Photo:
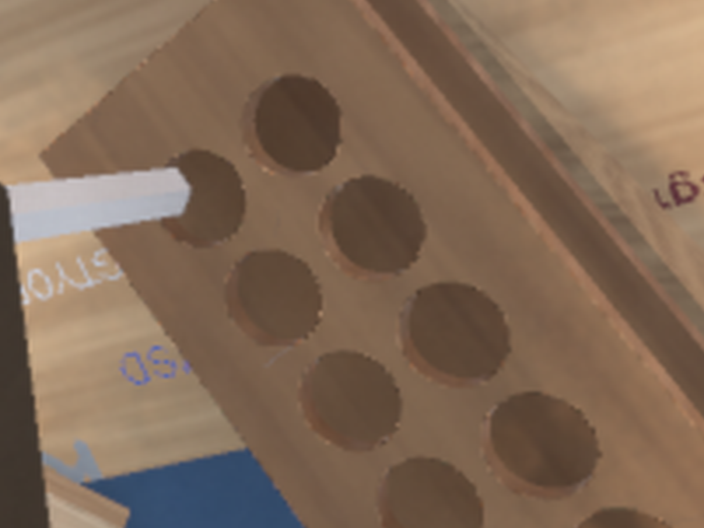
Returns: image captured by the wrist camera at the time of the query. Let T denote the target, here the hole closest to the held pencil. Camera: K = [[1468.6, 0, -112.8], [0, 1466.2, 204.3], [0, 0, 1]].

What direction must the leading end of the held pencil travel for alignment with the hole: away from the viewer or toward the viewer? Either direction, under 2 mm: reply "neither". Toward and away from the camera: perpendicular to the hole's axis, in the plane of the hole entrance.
neither
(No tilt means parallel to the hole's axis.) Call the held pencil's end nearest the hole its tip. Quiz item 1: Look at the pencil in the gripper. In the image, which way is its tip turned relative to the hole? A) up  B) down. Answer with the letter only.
B
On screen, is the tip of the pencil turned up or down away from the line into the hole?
down
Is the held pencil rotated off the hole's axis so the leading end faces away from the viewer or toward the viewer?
away
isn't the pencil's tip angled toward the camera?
no
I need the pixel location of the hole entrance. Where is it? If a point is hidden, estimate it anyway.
(198, 199)
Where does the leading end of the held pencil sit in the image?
(191, 188)
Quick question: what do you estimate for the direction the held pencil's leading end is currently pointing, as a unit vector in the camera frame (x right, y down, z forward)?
[0.55, -0.06, 0.83]
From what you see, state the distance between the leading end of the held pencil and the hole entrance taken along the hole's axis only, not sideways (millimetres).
0
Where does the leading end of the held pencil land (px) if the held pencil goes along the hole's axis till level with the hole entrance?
(191, 188)
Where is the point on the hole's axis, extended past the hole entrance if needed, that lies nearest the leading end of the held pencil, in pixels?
(198, 199)
